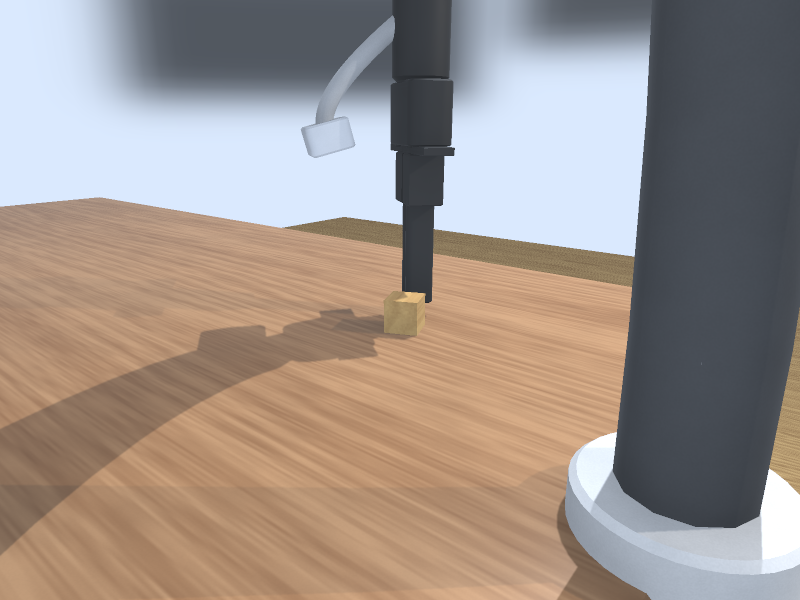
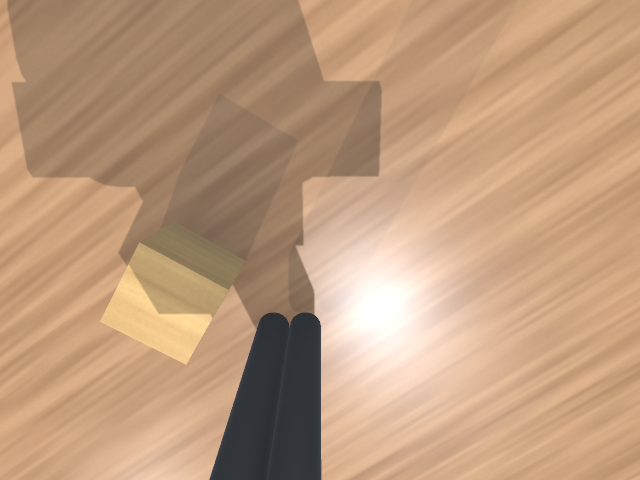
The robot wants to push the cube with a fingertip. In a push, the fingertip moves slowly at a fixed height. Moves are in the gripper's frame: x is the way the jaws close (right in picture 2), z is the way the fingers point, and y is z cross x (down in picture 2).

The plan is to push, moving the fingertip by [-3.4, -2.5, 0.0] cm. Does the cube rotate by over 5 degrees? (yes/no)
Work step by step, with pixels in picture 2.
The push goes from [290, 344] to [179, 270].
In picture 2, it goes mostly left.
The center of mass is at [179, 288].
The push's line passes above the center of mass.
Pushing left, above the center of mass, turns it counterclockwise.
Answer: yes

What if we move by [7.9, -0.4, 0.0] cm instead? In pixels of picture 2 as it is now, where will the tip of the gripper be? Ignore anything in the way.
[532, 333]

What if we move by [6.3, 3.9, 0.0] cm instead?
[472, 443]

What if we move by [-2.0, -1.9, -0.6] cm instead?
[220, 296]

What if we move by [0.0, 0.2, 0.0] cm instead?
[290, 348]

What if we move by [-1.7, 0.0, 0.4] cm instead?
[239, 338]
